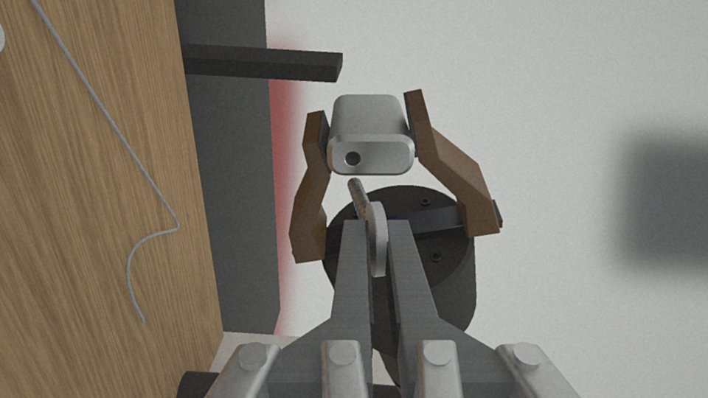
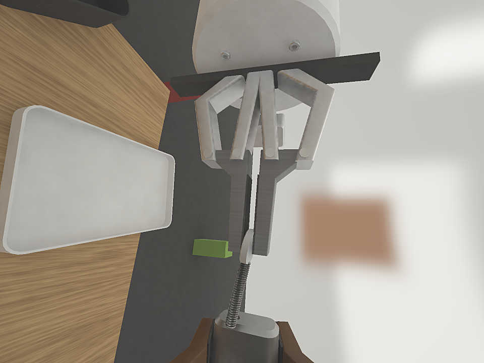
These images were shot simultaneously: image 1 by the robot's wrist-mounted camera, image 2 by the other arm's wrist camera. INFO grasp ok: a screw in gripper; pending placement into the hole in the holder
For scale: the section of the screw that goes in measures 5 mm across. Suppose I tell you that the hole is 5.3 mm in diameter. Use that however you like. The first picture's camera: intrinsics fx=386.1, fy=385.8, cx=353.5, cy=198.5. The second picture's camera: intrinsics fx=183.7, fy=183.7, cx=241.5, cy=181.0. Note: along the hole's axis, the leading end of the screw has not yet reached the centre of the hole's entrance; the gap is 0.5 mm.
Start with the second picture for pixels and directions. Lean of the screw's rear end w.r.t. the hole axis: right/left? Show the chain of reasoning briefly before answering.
Tip at (229, 325)
30 mm back along its center line: (247, 253)
If it were straight, that would be at (236, 251)
The difference has a component of 11.2 px right
At about 2.16 px/mm, that's 11.2 / 2.16 = 5.2 mm
Its rear end leans asin(5.2 / 30) = 10° that way, so its tip points left
=> right
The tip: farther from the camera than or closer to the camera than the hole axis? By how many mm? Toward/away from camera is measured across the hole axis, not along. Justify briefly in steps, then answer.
The second picture: tip at (229, 325), hole at (234, 316)
The first picture: tip at (354, 183), hole at (352, 159)
Let g be the gap along the axis, d the offset away from the second picture's camera, and s the offset to the right in the second picture
s ≈ -1.7 mm
In the second picture it looks -3.1 mm out along the axis: 0.91 g + 0.4 d = -3.1
In the first picture it looks 8.4 mm out along the axis: 0.42 g - 0.88 d - 0.22 s = 8.4
Solving: g = 0.5 mm, d = -8.9 mm
=> 8.9 mm closer
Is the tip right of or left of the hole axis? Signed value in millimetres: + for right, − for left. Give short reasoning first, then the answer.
Tip at (229, 325), hole at (234, 316)
Gap along the axis ≈ 0.5 mm
Pushed straight in, it lands at (229, 326)
Its miss has a component of 3.8 px left
Scale that way ≈ 2.22 px/mm
Offset = 3.8 / 2.22 = 1.7 mm
=> -1.7
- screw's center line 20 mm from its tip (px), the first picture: (365, 213)
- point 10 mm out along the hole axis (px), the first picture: (352, 172)
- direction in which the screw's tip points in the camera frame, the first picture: [-0.17, -0.48, 0.86]
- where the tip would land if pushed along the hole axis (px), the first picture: (354, 182)
